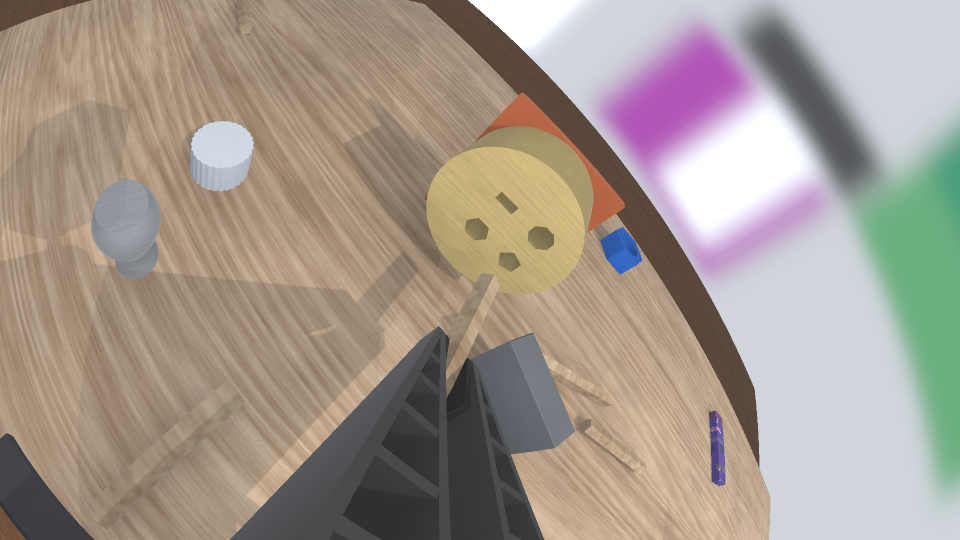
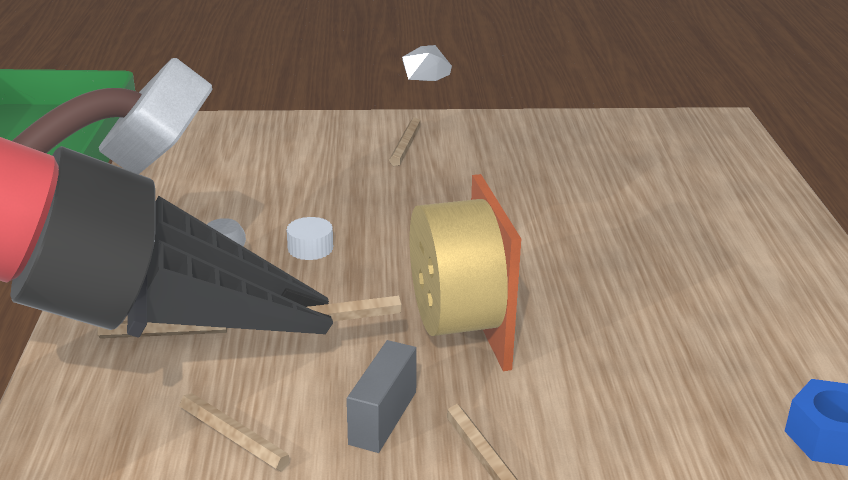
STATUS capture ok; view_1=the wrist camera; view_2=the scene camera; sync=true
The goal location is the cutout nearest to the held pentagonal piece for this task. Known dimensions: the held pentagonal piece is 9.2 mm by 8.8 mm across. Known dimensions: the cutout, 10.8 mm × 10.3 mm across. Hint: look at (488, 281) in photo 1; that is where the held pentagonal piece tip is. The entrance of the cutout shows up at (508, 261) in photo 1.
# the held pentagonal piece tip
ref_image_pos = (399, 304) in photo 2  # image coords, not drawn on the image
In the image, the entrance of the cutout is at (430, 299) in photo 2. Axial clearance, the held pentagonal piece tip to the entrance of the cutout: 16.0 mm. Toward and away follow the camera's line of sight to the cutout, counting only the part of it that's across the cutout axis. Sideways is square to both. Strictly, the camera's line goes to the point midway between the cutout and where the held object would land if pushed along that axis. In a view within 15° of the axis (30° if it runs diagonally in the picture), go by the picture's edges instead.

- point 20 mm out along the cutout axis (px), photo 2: (393, 304)
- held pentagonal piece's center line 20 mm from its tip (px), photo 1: (472, 314)
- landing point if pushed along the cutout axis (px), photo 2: (428, 300)
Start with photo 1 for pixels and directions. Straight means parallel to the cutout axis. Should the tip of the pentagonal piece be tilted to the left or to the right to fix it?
The tip should be tilted to the right.
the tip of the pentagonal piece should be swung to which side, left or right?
right
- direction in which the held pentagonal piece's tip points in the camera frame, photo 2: [0.96, -0.10, 0.25]
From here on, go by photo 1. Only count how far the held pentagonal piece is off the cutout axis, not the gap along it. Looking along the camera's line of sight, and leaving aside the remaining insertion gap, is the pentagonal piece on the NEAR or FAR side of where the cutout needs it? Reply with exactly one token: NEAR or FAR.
FAR
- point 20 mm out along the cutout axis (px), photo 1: (493, 289)
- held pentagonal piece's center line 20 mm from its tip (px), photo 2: (362, 308)
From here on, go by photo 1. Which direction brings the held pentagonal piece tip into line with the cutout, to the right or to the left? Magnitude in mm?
3.2 mm right
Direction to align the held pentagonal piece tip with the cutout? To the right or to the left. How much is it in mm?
3.2 mm right
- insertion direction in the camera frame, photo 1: [0.37, -0.57, 0.73]
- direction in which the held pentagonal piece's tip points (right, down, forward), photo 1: [0.32, -0.58, 0.75]
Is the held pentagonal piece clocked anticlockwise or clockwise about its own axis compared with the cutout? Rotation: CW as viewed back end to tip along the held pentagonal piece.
clockwise
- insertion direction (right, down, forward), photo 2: [0.97, -0.11, 0.21]
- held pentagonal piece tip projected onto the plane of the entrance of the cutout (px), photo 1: (501, 259)
